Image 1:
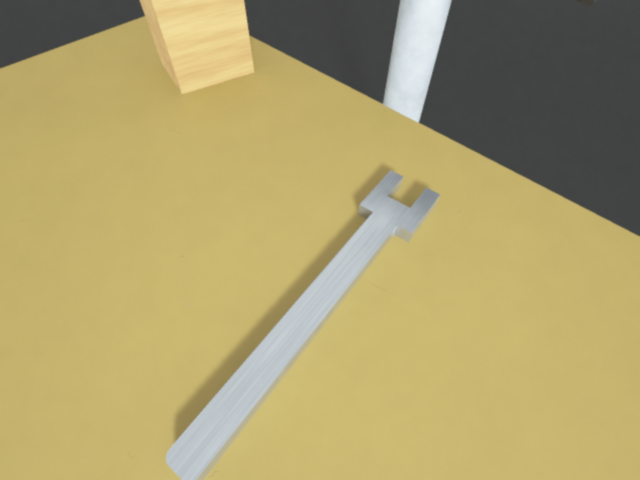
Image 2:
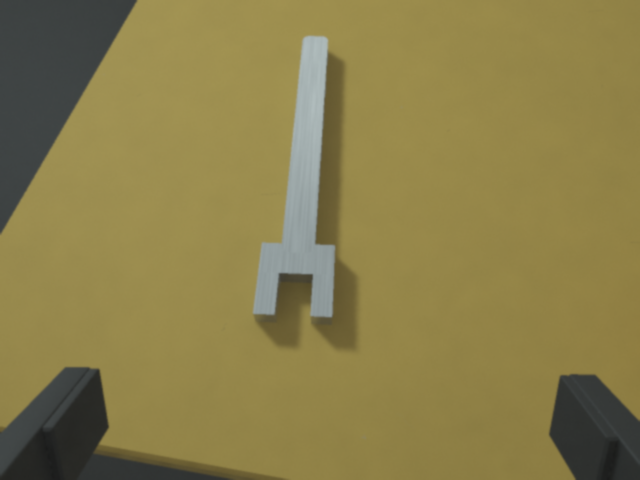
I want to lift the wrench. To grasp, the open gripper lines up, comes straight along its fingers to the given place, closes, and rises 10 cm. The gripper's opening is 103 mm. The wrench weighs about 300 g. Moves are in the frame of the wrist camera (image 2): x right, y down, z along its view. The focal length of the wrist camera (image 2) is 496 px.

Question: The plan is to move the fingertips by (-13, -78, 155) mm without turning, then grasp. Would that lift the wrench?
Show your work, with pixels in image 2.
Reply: Open fingertips: (205, 164) and (395, 166)
Their height above the table: 17 mm
Way in: clear.
Between the pads: nothing. They close 1 mm to the side of it.
Answer: No
